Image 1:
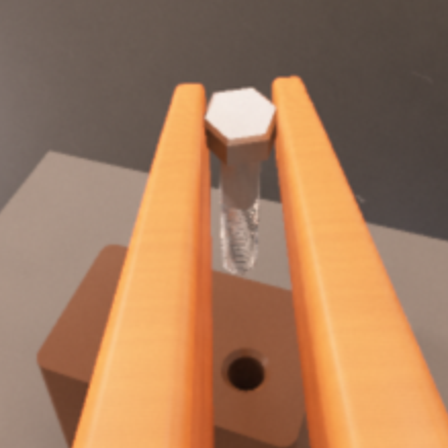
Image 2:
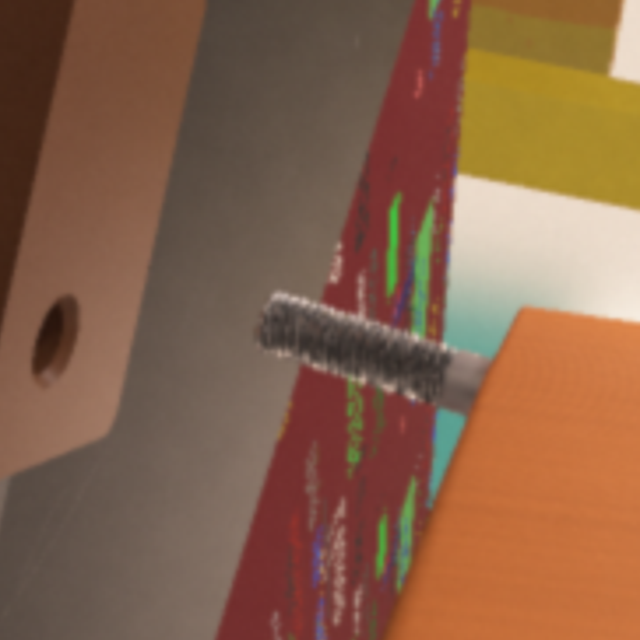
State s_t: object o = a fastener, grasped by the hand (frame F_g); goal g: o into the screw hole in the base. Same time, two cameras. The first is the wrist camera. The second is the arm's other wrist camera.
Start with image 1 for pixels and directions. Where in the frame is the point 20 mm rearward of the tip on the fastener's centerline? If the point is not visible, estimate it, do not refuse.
(239, 188)

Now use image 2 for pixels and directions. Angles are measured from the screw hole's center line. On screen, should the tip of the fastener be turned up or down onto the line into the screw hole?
down

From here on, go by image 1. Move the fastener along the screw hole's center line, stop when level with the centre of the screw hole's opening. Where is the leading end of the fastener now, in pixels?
(241, 314)

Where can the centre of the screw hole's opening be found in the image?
(246, 370)

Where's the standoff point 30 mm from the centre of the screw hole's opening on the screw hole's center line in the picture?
(240, 252)

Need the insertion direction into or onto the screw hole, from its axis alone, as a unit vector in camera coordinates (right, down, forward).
[0.06, 0.78, 0.62]

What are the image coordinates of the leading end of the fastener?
(239, 259)

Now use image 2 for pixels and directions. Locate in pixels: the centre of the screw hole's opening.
(56, 341)

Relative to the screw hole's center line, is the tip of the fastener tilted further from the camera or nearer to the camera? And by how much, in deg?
7° further

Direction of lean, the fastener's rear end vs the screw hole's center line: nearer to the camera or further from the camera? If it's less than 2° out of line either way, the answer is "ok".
Nearer

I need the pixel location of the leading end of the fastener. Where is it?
(268, 320)

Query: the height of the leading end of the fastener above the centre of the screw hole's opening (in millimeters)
15

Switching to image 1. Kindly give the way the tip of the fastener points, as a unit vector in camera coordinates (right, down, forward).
[0.03, 0.67, 0.74]

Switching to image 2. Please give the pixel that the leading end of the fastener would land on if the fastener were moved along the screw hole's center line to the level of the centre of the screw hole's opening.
(113, 288)

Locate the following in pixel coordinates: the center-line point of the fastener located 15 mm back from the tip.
(413, 366)

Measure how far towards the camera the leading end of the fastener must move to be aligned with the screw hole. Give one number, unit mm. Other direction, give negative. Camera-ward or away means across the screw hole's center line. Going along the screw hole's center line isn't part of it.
10

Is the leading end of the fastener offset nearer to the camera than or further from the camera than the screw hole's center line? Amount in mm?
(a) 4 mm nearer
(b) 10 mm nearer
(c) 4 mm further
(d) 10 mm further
d

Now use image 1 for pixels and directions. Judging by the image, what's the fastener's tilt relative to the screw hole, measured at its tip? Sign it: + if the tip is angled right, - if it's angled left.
-2°

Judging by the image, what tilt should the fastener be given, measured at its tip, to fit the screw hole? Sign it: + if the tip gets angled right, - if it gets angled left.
2°
